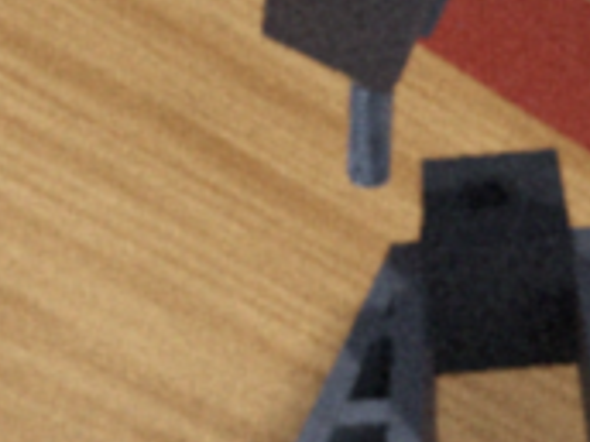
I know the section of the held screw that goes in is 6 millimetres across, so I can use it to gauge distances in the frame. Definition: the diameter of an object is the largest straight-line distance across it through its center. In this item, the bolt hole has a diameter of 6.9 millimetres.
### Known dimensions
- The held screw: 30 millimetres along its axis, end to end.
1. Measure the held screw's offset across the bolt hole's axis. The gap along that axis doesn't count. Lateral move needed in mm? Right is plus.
14.9 mm
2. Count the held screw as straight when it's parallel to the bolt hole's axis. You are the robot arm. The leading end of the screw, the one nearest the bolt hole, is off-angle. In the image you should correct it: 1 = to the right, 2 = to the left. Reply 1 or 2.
1
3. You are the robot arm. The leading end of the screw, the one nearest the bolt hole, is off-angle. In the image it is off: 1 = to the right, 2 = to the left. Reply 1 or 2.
2
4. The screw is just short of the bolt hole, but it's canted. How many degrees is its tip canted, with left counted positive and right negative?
+9.7°
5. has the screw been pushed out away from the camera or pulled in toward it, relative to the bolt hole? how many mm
pushed out away from the camera, 4.5 mm
